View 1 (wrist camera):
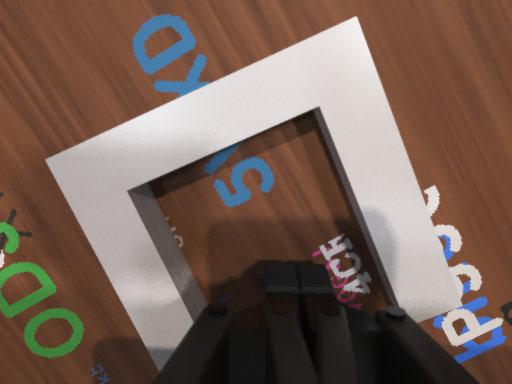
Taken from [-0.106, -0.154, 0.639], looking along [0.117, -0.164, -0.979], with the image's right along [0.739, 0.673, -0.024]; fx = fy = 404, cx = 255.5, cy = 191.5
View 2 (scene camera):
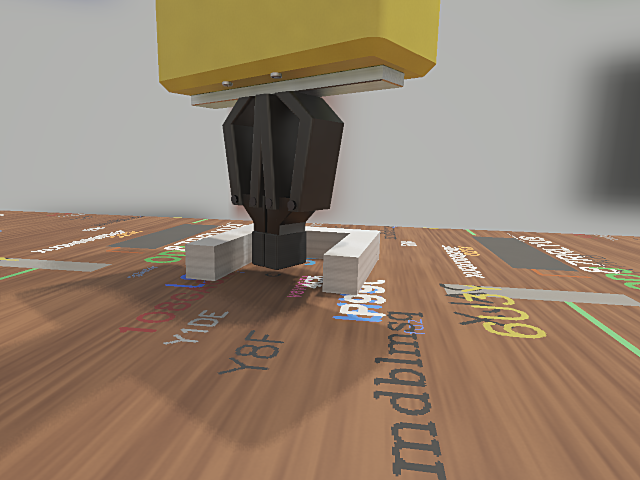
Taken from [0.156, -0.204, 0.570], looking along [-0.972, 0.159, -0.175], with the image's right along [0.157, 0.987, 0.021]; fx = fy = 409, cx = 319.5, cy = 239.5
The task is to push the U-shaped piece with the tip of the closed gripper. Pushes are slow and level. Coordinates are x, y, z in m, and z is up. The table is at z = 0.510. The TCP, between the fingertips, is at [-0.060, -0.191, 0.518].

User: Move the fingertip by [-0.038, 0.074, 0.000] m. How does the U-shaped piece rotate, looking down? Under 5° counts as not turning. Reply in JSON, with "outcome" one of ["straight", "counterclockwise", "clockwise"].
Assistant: {"outcome": "counterclockwise"}

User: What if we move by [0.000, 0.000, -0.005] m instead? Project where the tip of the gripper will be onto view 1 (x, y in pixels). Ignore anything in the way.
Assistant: [293, 290]

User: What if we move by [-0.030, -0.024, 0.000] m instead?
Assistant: [175, 290]
